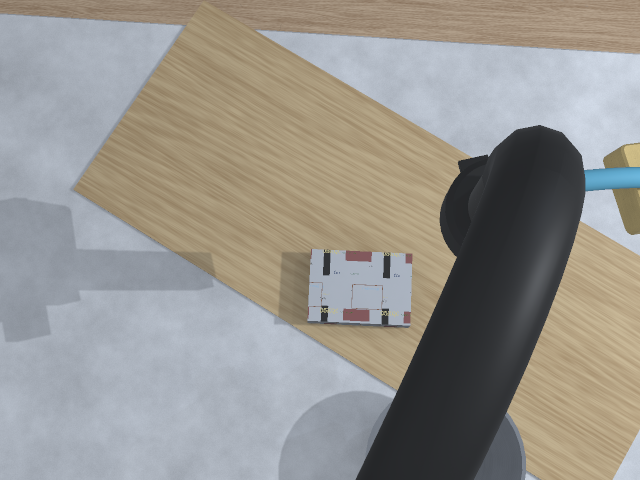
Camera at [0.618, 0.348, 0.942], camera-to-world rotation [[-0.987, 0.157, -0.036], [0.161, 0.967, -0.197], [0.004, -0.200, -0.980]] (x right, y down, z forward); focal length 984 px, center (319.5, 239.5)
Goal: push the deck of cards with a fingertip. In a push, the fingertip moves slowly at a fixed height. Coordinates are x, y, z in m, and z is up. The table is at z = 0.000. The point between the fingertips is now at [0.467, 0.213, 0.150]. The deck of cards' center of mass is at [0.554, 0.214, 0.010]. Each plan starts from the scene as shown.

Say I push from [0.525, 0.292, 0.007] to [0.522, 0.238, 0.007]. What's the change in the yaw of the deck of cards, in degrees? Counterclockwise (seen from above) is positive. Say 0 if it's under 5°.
24

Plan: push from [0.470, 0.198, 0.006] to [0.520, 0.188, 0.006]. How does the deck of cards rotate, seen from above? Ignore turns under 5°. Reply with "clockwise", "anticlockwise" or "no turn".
anticlockwise

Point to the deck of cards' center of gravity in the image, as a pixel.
[359, 288]

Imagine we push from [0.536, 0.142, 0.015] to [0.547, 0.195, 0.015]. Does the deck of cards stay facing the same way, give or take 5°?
Yes.

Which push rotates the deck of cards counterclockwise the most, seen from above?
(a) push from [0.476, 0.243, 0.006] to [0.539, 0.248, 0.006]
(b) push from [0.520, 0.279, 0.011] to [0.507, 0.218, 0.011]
(b)
